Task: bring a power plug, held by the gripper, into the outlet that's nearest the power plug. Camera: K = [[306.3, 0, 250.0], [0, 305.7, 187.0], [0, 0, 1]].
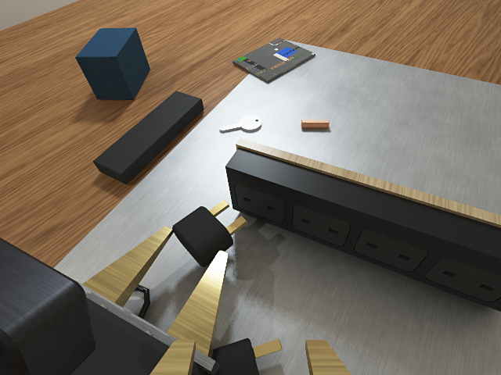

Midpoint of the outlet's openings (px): (259, 204)
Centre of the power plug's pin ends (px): (235, 210)
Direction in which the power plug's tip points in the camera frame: [0.75, -0.54, 0.39]
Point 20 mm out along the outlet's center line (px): (248, 223)
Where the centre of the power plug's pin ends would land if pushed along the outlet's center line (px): (243, 198)
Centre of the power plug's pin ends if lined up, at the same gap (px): (251, 217)
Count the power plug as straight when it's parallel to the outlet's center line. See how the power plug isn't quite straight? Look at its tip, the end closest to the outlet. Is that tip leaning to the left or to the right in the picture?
Right
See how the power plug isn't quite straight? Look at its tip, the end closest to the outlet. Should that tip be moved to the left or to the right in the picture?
Left
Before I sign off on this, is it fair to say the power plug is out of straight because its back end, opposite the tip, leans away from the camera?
Yes
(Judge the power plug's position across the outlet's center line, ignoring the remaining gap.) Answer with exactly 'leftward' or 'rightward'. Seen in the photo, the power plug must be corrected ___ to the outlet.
rightward
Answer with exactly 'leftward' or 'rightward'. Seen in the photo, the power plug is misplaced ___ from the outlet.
leftward
